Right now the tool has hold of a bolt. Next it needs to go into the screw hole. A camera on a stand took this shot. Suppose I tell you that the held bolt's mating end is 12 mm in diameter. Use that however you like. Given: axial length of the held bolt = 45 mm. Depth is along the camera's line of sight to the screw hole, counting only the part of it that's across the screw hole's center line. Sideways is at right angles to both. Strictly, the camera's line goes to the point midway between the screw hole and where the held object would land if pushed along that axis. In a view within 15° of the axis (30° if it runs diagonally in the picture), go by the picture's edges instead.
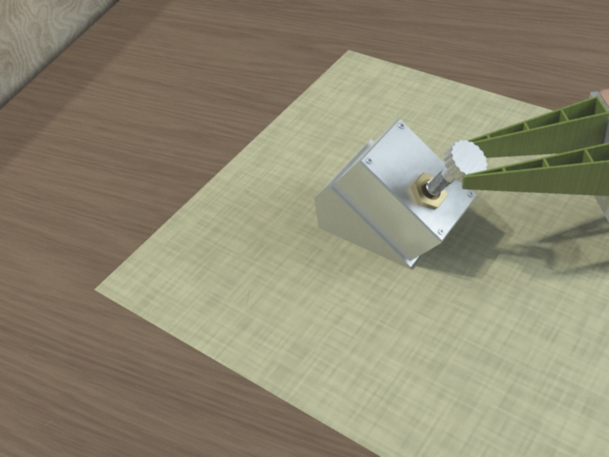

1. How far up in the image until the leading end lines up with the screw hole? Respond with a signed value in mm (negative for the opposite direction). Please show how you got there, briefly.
Leading end at [433, 188], screw hole at [431, 189]
Gap along the axis ≈ 2.5 mm
Pushed straight in, it lands at [431, 189]
Its miss has a component of 0.0 px down in the image
Scale that way ≈ 1.38 px/mm
Offset = 0.0 / 1.38 = 0.0 mm
Final answer: 0.0
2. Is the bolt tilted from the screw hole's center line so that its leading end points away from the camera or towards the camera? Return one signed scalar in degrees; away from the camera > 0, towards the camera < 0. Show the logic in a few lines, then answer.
If it were straight, the bolt would be seen about 40° from end-on
It's seen about 44° from end-on
Its tail end leans 44 - 40 = 4° away from the camera, so its leading end points towards the camera
Final answer: -4
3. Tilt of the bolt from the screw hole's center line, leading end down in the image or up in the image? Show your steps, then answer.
Leading end at [433, 188]
30 mm back along its center line: [456, 168]
If it were straight, that would be at [455, 171]
The difference has a component of 1.6 px up in the image
At about 1.45 px/mm, that's 1.6 / 1.45 = 1.1 mm
Its tail end leans asin(1.1 / 30) = 2° that way, so its leading end points down in the image
Final answer: down
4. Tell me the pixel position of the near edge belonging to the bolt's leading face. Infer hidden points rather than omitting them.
[428, 191]
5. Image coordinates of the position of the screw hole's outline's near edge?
[425, 193]
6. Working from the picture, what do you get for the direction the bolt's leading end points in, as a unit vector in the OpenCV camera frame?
[-0.41, 0.40, 0.82]
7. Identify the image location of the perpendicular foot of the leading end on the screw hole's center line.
[433, 188]
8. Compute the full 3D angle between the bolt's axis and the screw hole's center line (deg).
5°
